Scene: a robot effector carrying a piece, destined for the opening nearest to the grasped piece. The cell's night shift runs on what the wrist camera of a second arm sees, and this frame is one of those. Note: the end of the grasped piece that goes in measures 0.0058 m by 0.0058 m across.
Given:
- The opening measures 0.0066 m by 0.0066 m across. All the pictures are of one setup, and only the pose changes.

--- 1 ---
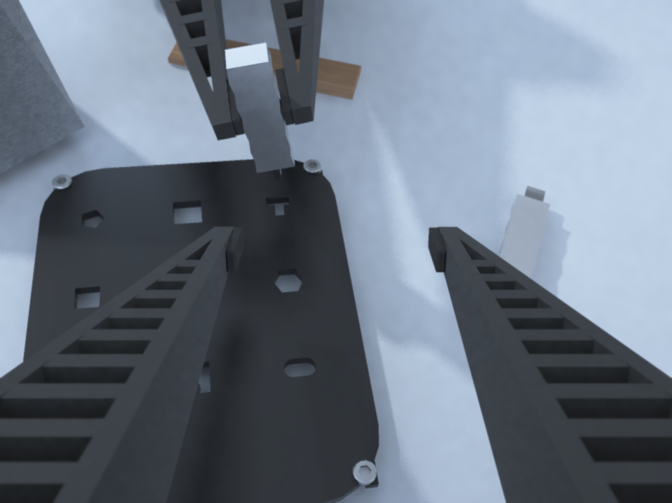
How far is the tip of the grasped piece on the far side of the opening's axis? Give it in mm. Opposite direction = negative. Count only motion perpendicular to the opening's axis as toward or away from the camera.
-1.4
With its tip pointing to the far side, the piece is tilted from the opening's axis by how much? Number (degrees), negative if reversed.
2
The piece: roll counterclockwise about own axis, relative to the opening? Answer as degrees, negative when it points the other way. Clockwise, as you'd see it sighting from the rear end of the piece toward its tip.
0
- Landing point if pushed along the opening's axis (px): [277, 209]
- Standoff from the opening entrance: 16.3 mm

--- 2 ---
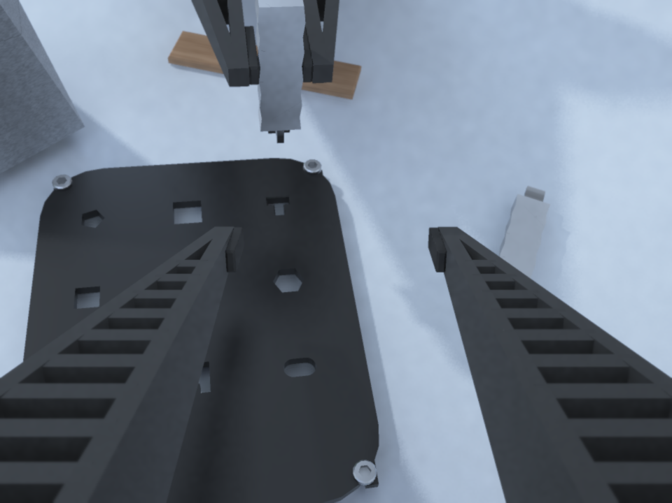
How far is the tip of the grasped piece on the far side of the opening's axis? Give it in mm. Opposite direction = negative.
0.0
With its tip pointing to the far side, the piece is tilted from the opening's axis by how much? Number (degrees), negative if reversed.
0
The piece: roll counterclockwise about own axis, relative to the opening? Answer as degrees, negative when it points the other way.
0
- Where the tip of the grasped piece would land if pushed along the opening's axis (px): [279, 205]
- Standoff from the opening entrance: 29.2 mm

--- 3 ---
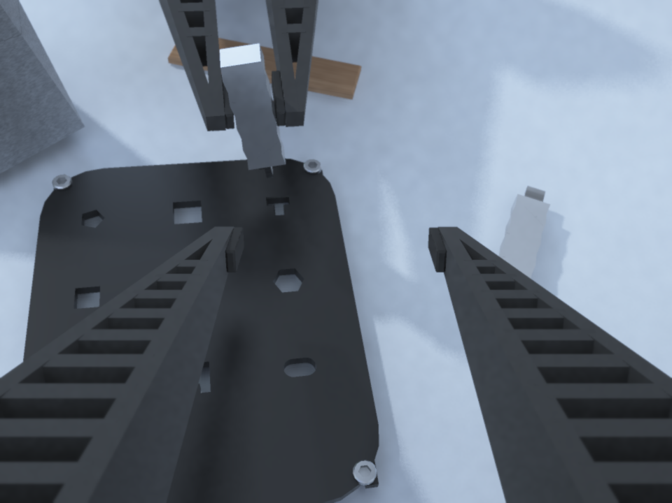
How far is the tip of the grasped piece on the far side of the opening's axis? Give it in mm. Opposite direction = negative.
3.6
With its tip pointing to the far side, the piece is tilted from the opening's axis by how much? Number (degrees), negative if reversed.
1
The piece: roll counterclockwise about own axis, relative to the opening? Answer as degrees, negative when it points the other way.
-1
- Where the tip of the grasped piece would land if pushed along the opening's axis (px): [269, 196]
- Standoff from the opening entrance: 11.6 mm

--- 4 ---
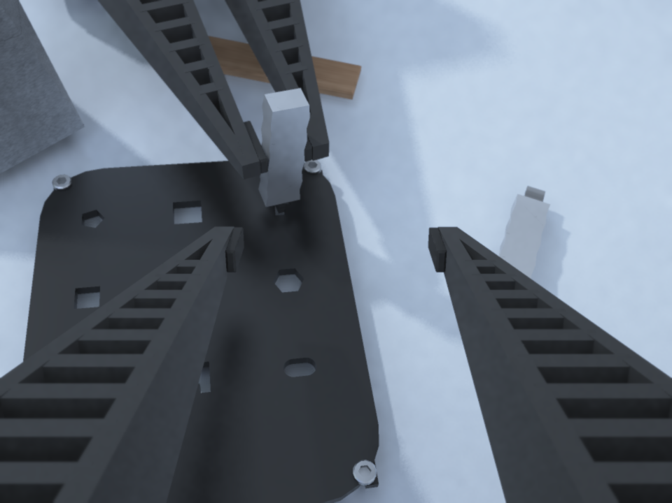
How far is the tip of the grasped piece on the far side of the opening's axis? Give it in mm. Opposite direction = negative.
-0.3
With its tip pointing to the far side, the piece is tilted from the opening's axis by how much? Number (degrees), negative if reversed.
0
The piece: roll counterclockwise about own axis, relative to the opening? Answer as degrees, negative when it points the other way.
13
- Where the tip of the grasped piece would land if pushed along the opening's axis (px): [278, 206]
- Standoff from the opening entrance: 0.3 mm

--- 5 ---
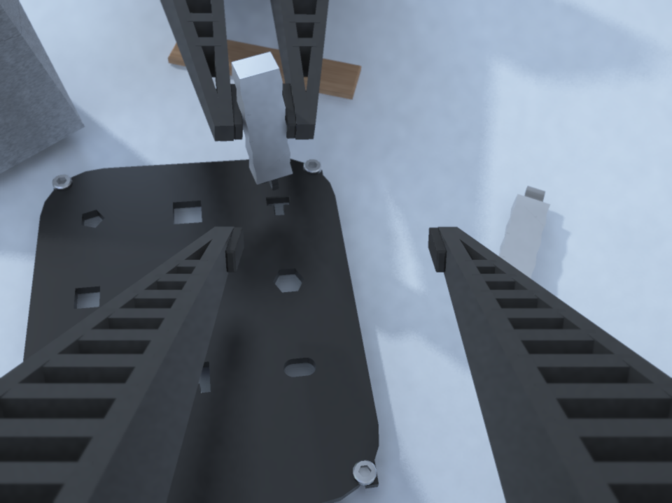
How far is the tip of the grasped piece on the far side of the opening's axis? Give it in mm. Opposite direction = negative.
-1.4
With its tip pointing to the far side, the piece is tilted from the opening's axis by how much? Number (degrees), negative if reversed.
-1
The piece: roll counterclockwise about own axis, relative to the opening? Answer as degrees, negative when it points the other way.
13
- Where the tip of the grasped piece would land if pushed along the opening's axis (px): [272, 209]
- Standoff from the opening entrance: 11.8 mm

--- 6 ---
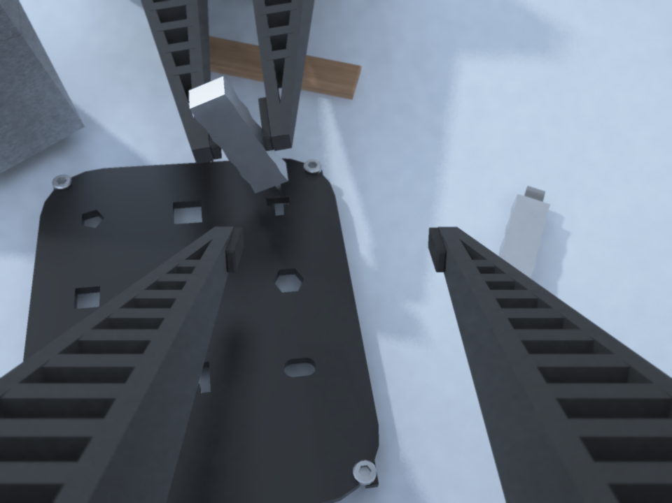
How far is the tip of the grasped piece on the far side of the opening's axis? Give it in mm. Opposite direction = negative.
1.9
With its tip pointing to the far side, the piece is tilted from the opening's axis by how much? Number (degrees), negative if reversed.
2
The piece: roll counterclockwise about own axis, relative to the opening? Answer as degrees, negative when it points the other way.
0
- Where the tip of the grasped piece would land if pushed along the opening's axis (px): [278, 200]
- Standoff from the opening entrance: 5.5 mm

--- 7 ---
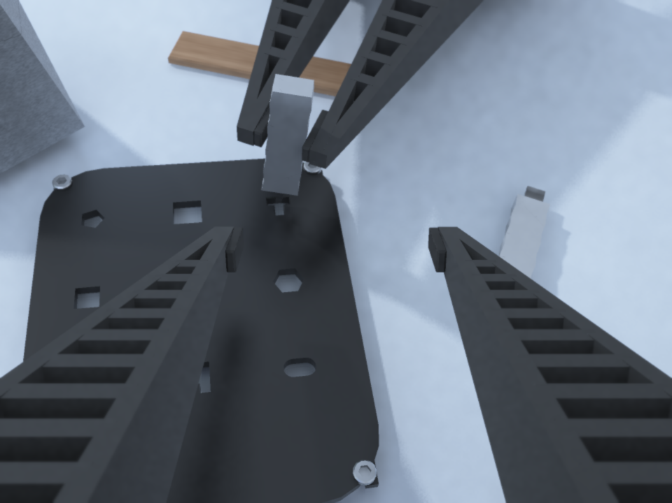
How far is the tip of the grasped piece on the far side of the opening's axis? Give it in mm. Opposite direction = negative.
0.0
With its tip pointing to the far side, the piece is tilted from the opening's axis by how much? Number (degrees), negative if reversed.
-1
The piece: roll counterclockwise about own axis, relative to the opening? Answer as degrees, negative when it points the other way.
-12
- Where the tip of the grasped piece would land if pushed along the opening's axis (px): [279, 205]
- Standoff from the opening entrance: 4.5 mm

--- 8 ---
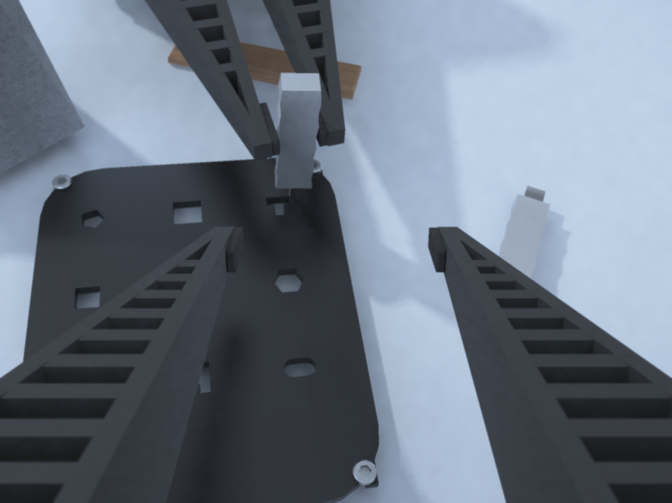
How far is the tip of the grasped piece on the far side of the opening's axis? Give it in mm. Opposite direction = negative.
2.7
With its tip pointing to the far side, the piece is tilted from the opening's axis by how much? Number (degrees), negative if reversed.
0
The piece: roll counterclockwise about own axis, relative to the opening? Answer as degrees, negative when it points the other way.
-3
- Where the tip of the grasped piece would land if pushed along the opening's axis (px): [292, 198]
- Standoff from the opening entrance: 3.5 mm
